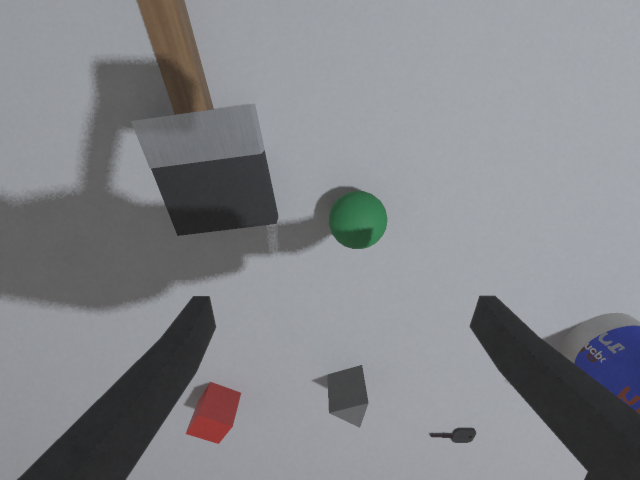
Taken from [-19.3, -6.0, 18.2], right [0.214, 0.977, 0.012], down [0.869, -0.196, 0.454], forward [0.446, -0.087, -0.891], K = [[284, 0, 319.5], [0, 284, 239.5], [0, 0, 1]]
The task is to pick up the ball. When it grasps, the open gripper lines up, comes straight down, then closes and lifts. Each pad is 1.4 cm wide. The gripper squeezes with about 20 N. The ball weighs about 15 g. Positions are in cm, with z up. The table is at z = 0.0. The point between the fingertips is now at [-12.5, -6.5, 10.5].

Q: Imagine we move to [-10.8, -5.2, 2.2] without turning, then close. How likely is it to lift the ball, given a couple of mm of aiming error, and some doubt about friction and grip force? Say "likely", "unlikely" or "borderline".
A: borderline

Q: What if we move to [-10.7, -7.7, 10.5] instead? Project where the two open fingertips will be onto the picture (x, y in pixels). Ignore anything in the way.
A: [202, 354] and [441, 353]

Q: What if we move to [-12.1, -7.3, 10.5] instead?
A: [196, 325] and [450, 324]

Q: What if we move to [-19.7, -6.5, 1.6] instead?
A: [215, 87] and [392, 88]

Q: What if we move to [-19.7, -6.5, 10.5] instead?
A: [94, 77] and [482, 81]

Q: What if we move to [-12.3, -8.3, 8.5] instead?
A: [189, 291] and [405, 290]

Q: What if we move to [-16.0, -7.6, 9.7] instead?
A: [145, 217] and [429, 218]

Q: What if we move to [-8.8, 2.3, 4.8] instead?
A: [419, 264] and [580, 264]

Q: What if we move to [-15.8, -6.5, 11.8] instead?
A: [147, 250] and [503, 251]
